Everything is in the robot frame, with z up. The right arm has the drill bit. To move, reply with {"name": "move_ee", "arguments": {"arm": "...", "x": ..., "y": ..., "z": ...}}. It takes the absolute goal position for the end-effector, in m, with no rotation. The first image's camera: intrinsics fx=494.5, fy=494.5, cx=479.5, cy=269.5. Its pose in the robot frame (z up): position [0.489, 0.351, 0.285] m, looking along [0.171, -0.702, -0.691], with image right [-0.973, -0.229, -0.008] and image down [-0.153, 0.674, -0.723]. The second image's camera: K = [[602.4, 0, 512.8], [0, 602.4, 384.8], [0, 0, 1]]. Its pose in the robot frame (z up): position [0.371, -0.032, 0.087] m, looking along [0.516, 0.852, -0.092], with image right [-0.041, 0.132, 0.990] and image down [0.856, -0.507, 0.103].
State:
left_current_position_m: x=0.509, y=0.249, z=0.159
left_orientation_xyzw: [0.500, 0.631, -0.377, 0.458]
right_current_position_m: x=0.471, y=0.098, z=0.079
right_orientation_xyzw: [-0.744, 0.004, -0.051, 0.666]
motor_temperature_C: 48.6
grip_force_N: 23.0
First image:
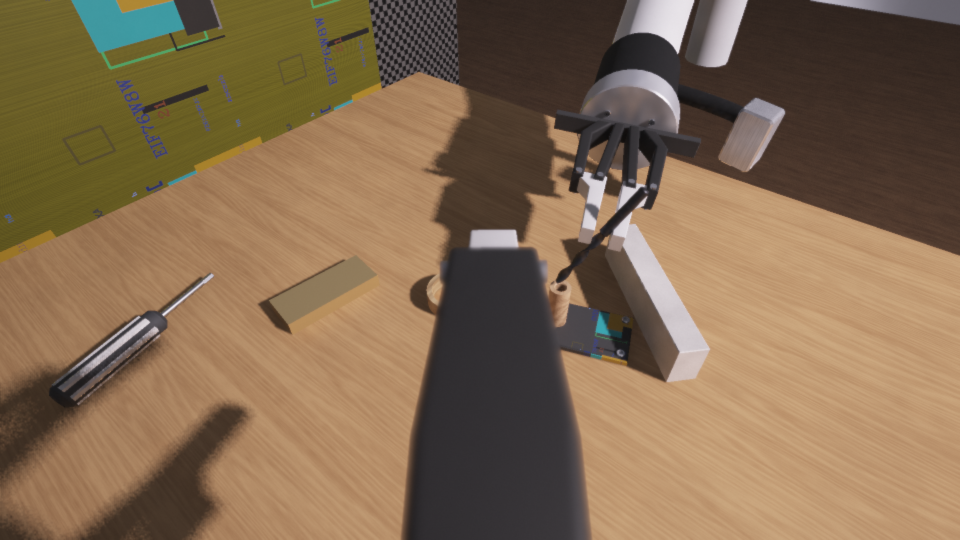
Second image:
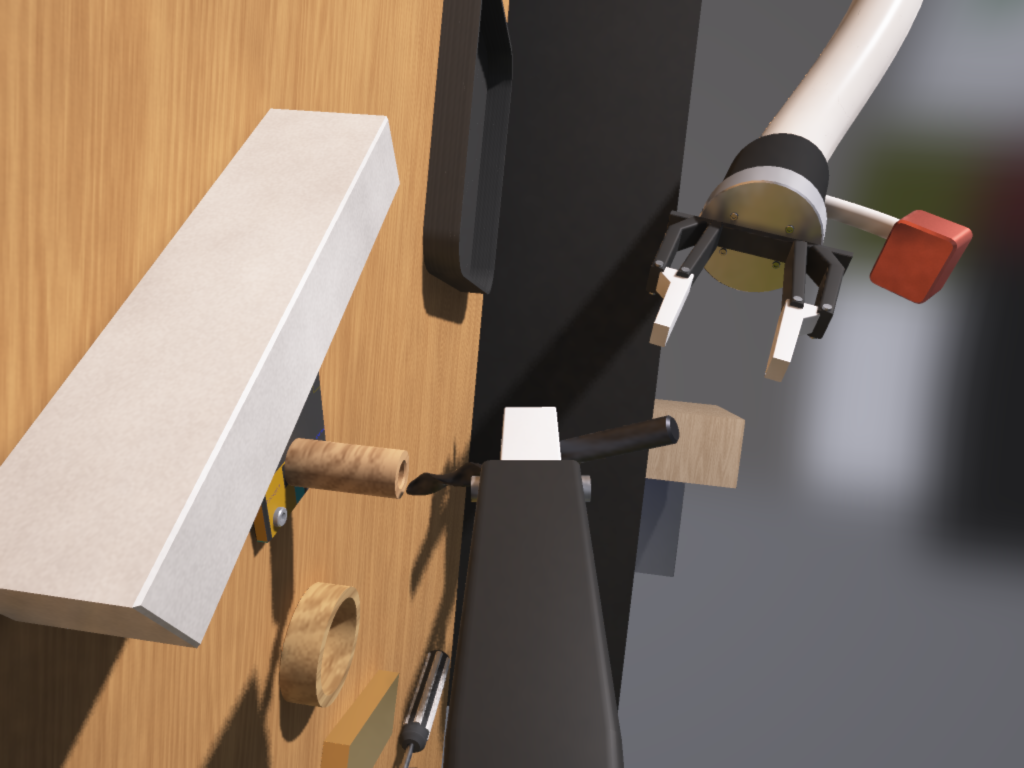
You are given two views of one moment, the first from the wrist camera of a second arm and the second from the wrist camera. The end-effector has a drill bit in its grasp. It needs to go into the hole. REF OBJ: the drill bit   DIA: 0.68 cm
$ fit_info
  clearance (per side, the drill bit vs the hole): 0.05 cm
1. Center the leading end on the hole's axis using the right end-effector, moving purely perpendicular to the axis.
{"name": "move_ee", "arguments": {"arm": "right", "x": 0.468, "y": 0.100, "z": 0.079}}

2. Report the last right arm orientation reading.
[-0.744, 0.004, -0.051, 0.666]

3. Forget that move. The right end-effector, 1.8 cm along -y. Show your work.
Now at x=0.471, y=0.098, z=0.079
Move by x=0.000, y=-0.018, z=0.000
x: 0.471 + 0.000 = 0.471
y: 0.098 - 0.018 = 0.080
z: 0.079 + 0.000 = 0.079
=> {"name": "move_ee", "arguments": {"arm": "right", "x": 0.471, "y": 0.080, "z": 0.079}}
